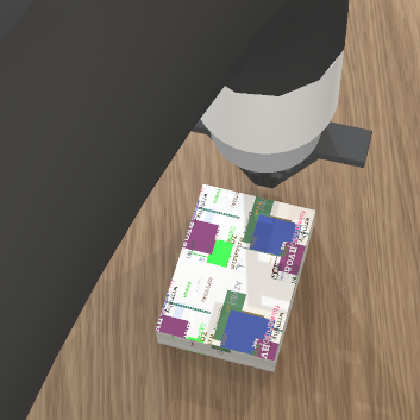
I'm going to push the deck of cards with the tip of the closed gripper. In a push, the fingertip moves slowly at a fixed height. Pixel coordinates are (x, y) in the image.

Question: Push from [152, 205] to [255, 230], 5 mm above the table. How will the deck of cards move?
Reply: It slides, and turns clockwise by about 35° (seen from above).
